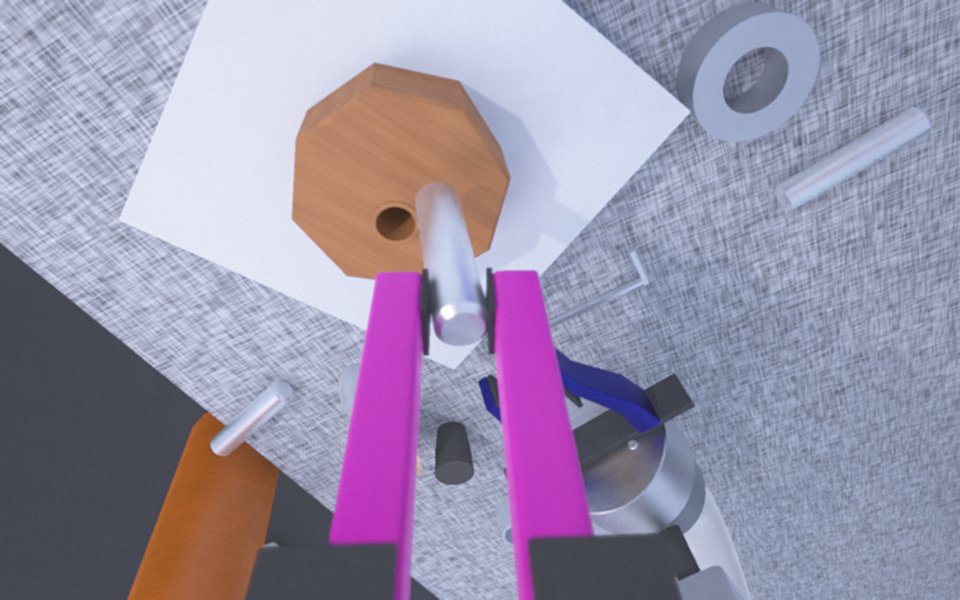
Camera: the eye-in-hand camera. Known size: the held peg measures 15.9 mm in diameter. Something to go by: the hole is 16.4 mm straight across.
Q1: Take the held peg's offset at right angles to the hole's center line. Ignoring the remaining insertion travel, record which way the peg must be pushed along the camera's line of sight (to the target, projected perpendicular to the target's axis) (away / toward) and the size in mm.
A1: Away, 21 mm
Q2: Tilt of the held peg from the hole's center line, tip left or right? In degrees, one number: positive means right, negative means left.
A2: -3.4
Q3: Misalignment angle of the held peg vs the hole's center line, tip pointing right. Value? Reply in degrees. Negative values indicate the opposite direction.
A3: -3.4
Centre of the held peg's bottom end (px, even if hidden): [436, 199]
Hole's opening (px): [395, 224]
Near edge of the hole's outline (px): [394, 206]
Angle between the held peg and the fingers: 6.6°
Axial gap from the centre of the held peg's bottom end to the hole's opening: 17 mm
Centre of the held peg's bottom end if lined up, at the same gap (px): [394, 246]
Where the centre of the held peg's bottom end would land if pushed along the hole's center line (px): [434, 178]
